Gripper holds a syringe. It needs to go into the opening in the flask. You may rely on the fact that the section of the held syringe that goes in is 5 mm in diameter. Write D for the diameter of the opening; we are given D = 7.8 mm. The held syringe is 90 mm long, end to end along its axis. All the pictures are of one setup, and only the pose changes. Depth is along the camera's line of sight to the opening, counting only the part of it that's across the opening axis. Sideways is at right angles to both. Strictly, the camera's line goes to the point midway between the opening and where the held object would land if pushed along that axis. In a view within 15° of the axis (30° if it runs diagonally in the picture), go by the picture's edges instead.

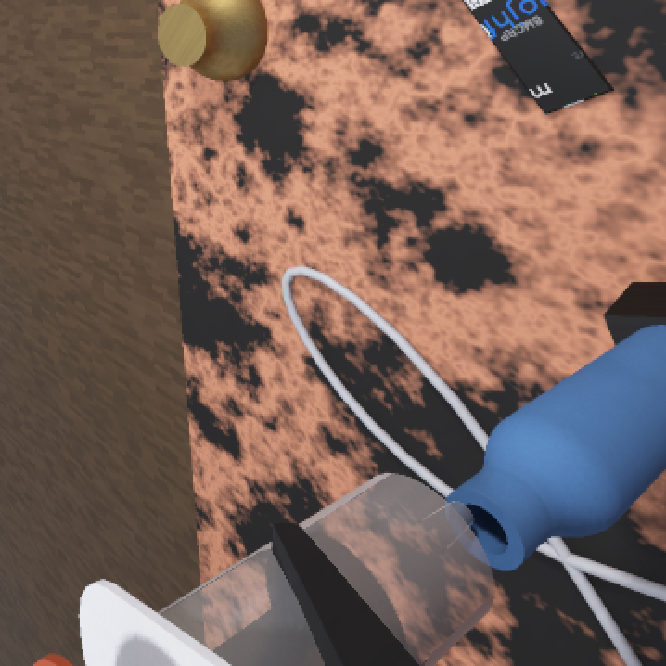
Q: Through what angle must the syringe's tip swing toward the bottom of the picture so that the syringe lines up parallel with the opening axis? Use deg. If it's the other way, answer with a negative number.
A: 0

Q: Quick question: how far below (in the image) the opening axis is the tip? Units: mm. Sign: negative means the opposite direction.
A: -3

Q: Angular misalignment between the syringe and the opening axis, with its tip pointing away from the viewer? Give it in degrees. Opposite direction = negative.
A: -1

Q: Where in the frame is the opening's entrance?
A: (482, 528)

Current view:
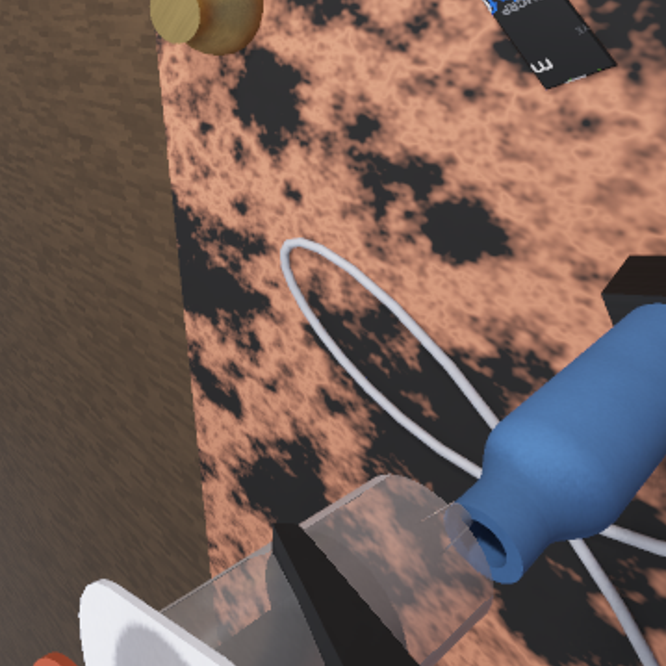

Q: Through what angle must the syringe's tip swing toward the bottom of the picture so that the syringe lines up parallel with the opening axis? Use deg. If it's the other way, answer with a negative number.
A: -2

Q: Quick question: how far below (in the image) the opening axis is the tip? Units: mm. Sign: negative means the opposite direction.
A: -4

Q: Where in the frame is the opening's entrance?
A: (481, 542)

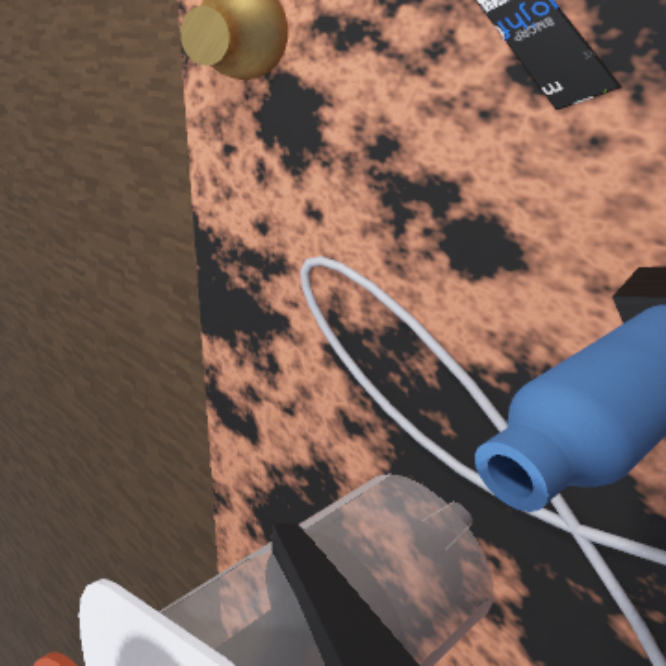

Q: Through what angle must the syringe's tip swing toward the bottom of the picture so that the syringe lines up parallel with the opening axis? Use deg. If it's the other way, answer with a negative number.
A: 0

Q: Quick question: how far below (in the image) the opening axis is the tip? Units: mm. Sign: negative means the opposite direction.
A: 0

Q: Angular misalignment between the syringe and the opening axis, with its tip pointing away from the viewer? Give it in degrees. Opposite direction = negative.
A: 0

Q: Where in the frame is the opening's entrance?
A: (509, 476)

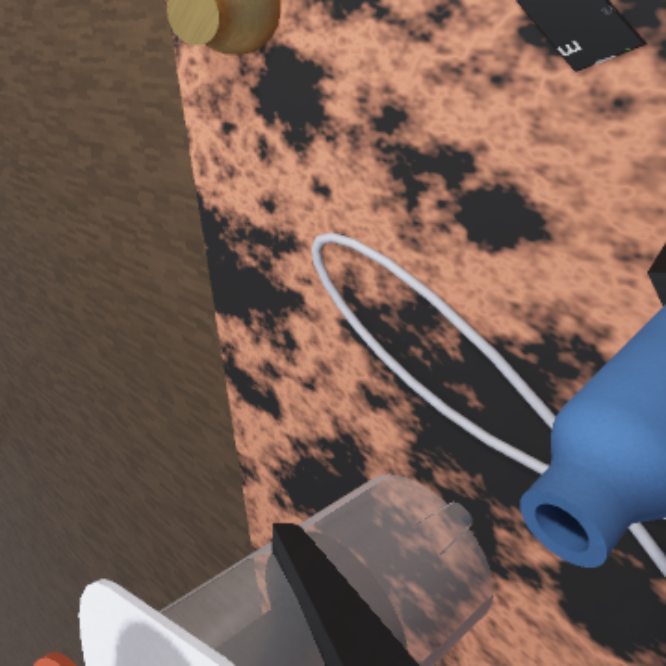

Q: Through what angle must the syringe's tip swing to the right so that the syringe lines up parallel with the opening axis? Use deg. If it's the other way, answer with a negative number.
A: -3

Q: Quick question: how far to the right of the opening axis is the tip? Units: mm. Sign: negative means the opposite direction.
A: -11

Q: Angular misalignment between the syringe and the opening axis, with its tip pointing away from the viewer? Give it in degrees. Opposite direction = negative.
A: 6

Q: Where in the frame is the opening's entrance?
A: (561, 527)

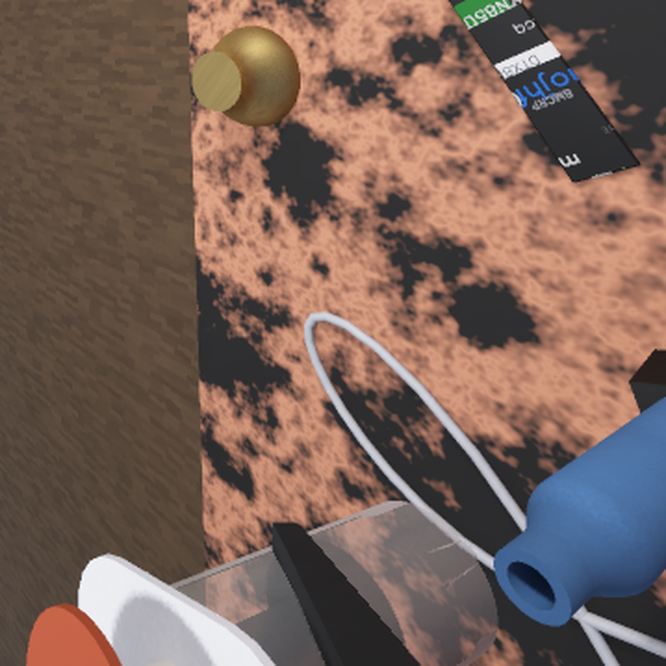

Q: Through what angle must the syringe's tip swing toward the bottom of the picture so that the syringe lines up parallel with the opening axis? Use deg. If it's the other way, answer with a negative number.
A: -3

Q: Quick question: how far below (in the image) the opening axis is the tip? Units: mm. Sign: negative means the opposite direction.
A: -8

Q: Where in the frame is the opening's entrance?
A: (530, 585)

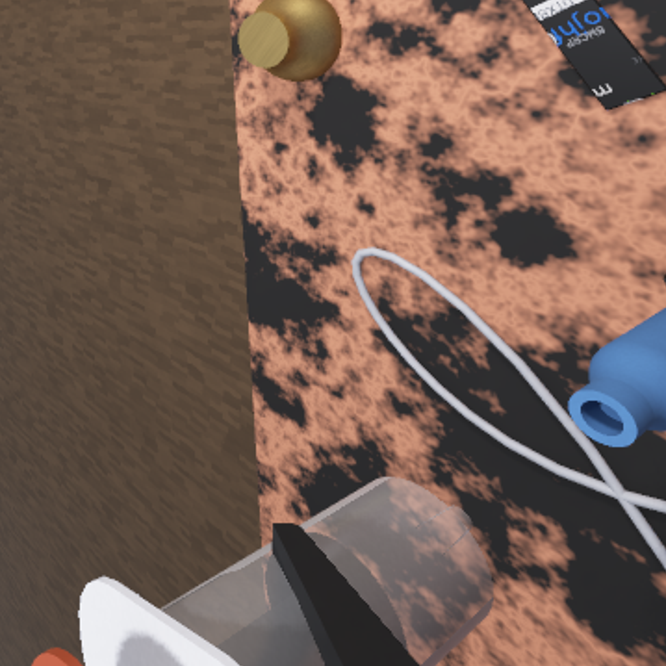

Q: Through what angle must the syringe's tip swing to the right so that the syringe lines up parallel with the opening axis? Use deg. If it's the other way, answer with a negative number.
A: 0

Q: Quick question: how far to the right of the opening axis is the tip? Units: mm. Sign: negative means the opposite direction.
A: -1

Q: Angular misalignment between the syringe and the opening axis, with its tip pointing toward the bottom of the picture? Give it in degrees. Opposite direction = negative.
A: 0

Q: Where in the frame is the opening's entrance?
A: (601, 418)

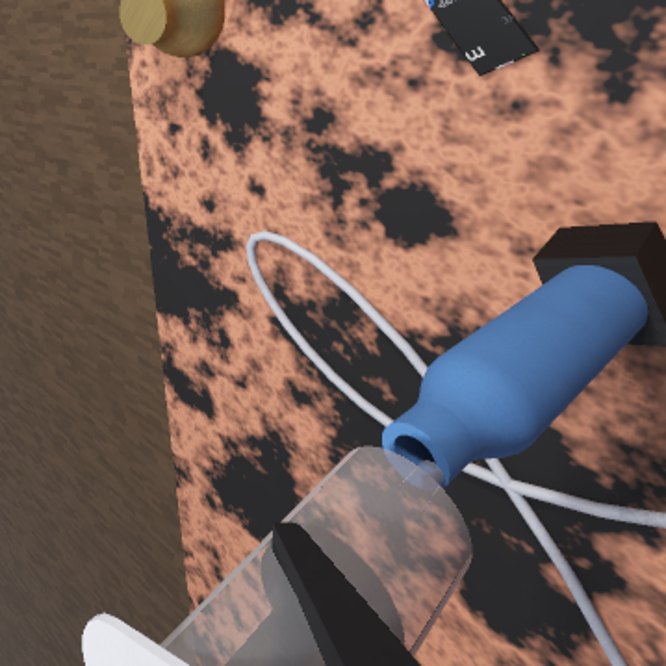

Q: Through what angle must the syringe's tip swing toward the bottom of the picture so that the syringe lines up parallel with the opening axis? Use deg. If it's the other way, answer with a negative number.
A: 4

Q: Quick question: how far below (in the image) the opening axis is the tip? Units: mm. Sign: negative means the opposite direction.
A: 3

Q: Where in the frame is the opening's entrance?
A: (414, 456)

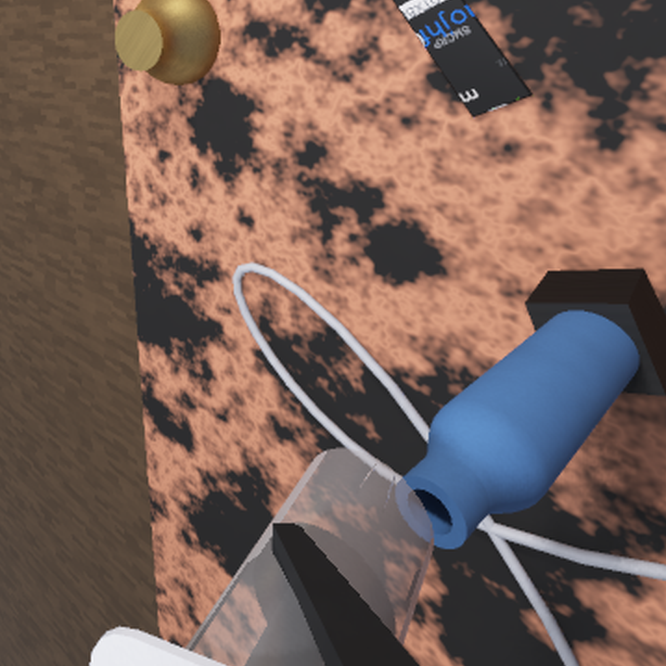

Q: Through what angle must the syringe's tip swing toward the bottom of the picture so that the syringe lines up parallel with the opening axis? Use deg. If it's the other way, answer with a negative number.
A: 10

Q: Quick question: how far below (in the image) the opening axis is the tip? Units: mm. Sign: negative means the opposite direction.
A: -9

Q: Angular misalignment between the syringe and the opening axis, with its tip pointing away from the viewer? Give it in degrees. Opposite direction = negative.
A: 6

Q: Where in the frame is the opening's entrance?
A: (429, 511)
